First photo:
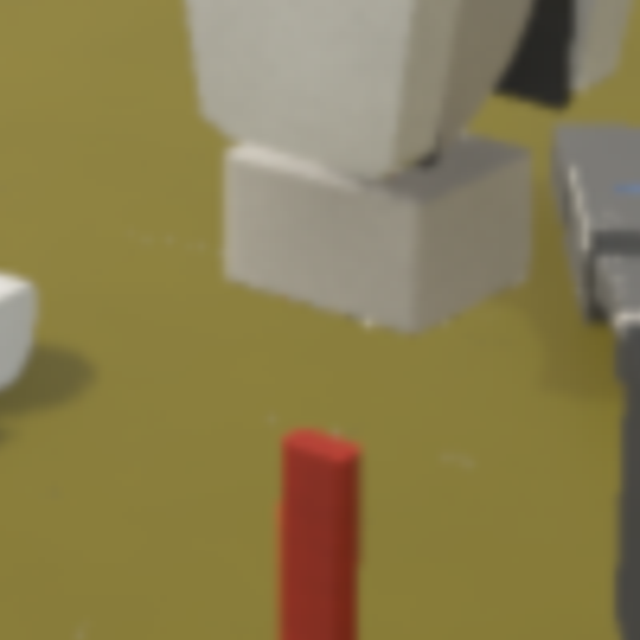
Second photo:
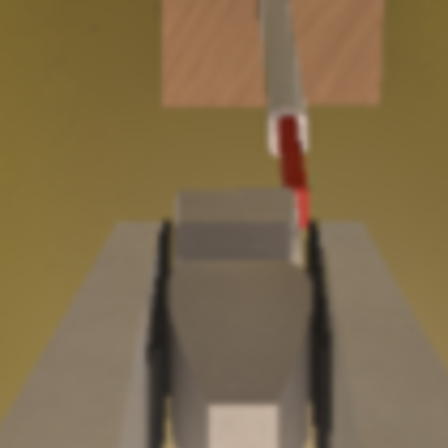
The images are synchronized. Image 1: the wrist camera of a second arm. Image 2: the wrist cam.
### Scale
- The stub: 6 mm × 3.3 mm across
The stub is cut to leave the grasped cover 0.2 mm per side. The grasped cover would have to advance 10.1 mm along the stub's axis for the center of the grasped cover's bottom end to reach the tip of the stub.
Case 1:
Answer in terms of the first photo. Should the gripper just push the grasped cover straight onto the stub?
Not yet. Shift the grasped cover 3.8 mm to the left and 7.5 mm nearer to the camera. Then push it straight on.

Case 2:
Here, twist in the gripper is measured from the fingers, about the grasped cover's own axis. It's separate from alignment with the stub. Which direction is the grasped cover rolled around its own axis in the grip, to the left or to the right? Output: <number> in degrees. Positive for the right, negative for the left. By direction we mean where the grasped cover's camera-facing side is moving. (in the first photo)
0

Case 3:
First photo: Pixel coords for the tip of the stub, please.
(322, 443)

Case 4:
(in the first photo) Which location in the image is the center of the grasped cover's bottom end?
(378, 278)

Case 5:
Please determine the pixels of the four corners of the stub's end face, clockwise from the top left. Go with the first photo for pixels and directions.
(275, 439), (303, 425), (368, 447), (341, 462)

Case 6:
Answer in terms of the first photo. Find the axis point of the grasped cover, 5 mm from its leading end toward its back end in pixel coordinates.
(378, 214)

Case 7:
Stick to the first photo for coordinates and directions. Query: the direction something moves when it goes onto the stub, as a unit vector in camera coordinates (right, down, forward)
[-0.01, 0.96, 0.27]

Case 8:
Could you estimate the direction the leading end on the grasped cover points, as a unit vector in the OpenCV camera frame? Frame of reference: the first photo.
[0.00, 0.96, 0.28]

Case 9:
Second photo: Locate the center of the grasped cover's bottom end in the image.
(235, 251)

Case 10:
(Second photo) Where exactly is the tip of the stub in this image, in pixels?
(297, 209)

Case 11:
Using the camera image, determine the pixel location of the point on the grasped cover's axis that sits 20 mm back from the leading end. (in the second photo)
(238, 329)

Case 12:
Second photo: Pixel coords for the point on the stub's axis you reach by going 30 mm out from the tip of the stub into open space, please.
(309, 317)

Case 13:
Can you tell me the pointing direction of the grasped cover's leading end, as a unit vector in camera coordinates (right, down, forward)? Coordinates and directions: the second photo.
[-0.02, -0.32, 0.95]

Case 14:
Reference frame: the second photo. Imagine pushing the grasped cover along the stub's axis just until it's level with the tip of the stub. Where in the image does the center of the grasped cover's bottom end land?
(235, 218)

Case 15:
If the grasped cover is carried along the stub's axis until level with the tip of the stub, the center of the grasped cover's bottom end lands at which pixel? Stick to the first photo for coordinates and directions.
(374, 403)
